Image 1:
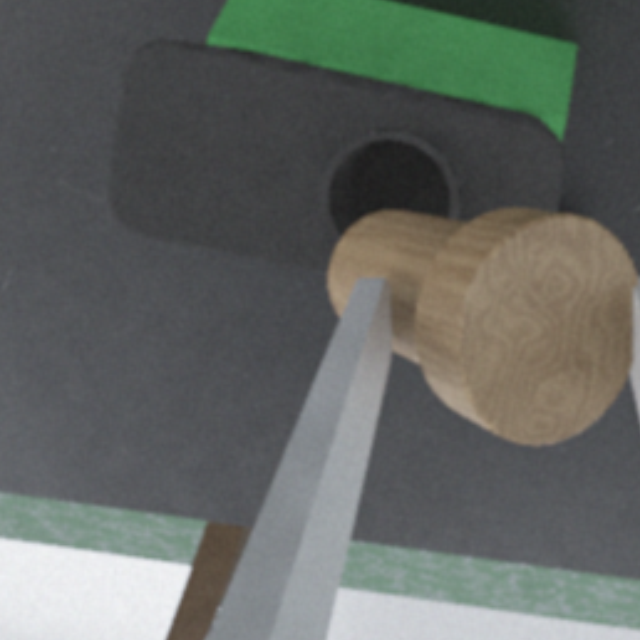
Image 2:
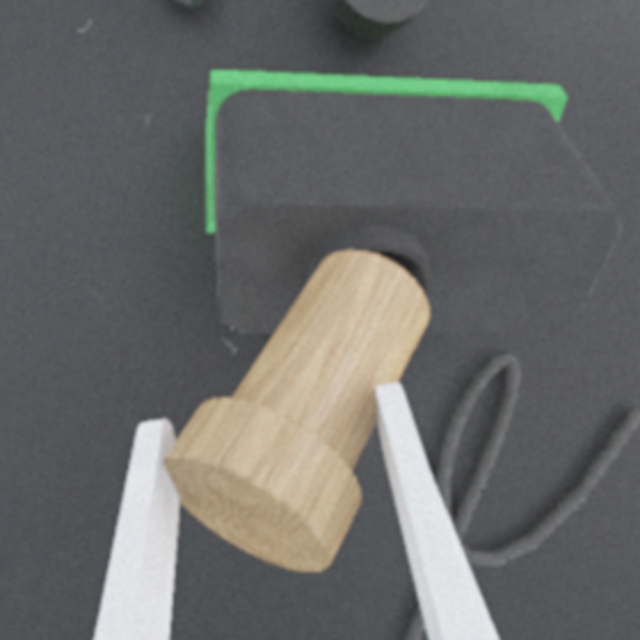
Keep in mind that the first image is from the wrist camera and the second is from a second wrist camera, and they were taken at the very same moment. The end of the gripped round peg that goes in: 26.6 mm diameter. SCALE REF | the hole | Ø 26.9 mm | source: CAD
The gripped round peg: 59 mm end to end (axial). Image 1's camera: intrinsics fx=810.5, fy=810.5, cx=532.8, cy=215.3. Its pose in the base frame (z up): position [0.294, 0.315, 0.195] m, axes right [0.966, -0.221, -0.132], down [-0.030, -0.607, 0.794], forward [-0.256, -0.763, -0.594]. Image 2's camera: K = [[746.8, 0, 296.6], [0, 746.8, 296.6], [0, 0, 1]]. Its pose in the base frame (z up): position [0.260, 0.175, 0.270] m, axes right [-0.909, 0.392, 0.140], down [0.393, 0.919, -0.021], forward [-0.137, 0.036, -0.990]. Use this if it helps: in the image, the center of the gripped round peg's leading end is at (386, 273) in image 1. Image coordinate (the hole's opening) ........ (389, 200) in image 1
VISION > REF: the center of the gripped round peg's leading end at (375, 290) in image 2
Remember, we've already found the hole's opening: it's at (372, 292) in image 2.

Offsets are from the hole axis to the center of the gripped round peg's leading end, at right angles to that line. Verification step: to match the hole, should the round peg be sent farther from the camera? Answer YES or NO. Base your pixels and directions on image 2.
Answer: YES
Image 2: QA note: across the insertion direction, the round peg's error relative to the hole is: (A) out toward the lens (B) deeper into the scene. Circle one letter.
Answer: A
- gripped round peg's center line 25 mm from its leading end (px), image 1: (446, 293)
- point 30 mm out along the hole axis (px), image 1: (365, 224)
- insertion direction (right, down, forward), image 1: [-0.03, -0.16, 0.99]
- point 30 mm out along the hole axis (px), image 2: (396, 387)
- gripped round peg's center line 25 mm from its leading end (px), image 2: (325, 374)
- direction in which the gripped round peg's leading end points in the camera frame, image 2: [0.46, -0.69, 0.56]
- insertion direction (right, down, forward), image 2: [-0.10, -0.69, 0.72]
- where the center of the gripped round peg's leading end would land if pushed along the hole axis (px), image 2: (365, 252)
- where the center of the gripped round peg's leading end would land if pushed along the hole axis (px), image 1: (394, 259)
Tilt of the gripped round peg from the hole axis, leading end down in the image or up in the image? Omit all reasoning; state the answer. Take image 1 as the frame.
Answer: down
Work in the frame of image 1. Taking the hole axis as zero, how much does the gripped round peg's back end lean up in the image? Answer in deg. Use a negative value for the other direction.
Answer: +3
